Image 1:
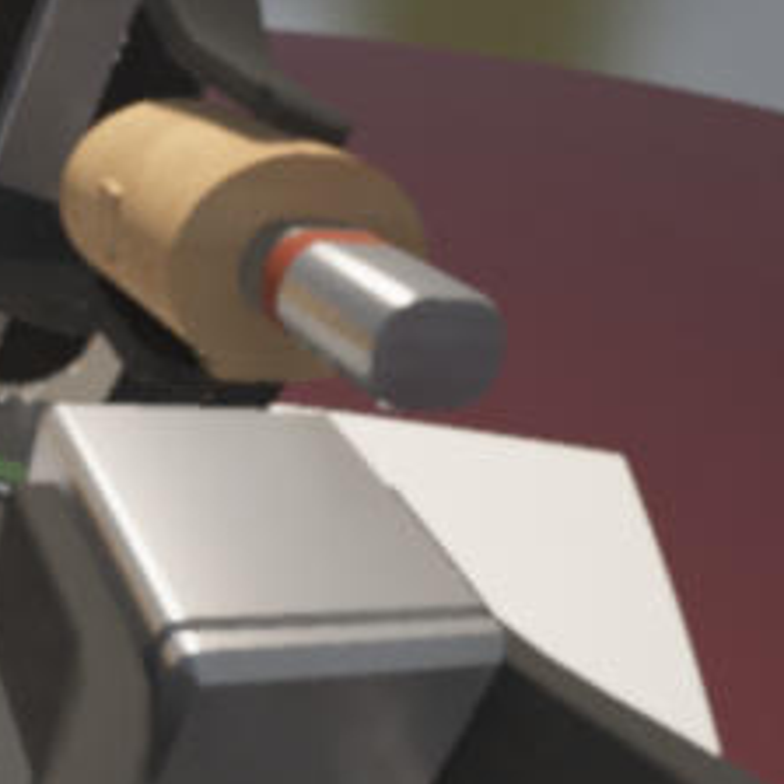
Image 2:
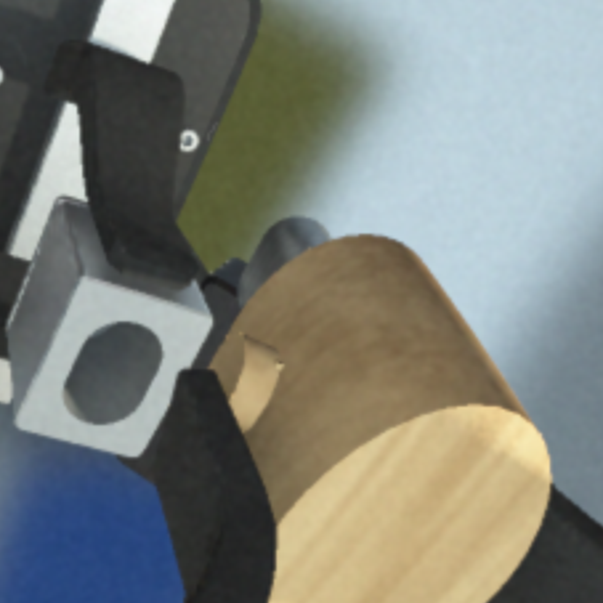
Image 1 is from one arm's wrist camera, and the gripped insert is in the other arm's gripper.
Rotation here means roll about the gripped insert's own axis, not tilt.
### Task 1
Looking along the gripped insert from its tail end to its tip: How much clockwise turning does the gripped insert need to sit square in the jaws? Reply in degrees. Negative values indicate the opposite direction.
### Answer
-16

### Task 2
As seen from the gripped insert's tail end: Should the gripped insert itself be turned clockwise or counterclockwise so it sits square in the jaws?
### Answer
Counterclockwise

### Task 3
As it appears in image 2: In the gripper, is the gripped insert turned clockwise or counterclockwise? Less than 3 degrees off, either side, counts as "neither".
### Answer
Clockwise

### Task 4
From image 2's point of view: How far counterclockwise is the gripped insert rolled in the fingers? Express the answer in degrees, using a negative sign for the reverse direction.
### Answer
-16
